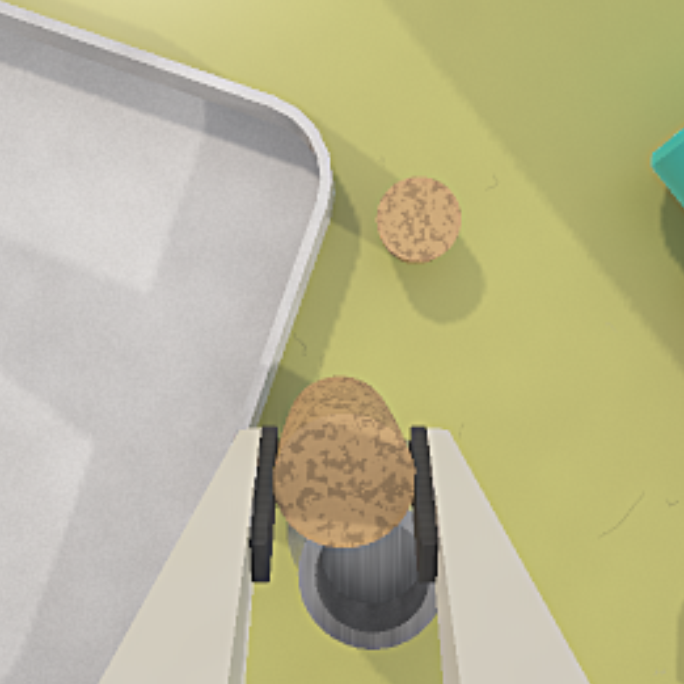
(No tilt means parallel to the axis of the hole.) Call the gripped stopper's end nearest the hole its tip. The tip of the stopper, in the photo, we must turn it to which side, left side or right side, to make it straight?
right
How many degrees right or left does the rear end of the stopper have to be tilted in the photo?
3° left.
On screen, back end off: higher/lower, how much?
Lower, 15°
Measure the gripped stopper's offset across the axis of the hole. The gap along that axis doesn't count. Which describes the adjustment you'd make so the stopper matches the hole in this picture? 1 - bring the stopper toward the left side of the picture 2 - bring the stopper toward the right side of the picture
2
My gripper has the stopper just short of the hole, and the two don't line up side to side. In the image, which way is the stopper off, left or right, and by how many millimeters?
Left, 5 mm
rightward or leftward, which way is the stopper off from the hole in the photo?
leftward
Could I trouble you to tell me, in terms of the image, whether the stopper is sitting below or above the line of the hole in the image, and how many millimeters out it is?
Above, 25 mm
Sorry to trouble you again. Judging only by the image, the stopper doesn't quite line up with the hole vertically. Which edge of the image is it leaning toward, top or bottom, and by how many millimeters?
Top, 25 mm
